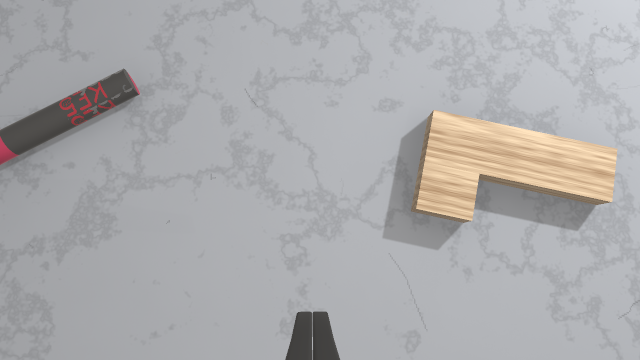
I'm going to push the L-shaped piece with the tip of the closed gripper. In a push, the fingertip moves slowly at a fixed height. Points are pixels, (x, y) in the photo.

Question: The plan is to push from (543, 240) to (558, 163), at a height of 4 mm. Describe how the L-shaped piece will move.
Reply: It slides, and turns counterclockwise by about 20° (seen from above).
